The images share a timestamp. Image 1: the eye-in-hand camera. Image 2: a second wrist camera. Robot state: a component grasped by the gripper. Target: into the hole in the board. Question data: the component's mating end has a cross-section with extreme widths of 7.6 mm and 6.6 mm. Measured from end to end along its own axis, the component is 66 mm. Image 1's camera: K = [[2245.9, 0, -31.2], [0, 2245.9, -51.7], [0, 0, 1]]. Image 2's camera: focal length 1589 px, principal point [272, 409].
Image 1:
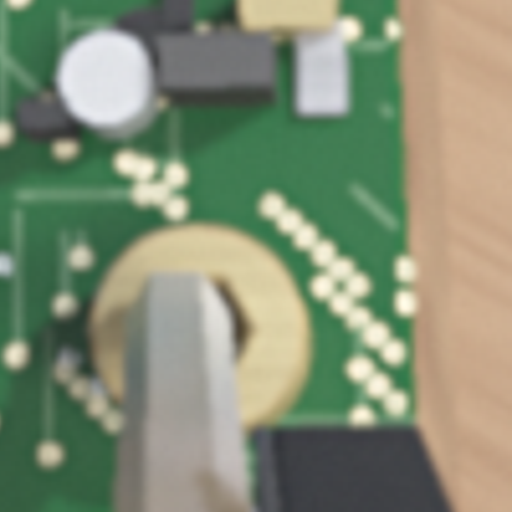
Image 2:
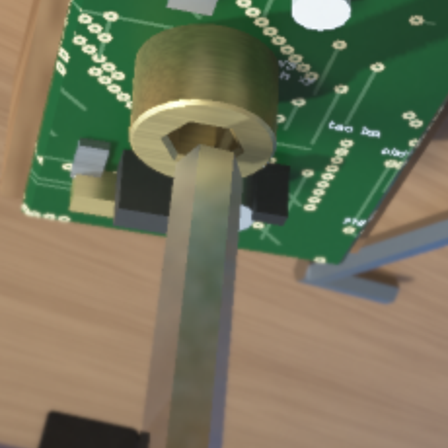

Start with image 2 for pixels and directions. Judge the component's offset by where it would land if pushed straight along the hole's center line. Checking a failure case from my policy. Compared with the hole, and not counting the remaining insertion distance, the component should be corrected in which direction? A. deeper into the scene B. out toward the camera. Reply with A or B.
B

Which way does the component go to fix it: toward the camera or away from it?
Toward the camera, 1 mm.

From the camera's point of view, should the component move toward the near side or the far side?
Toward the near side.

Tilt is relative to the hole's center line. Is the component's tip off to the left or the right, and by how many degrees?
The right, 2°

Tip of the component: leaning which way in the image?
Right

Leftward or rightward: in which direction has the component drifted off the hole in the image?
Rightward

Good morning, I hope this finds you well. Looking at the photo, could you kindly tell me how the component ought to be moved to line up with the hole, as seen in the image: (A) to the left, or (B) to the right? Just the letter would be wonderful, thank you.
A

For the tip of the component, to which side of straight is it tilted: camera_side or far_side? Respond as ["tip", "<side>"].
["tip", "far_side"]
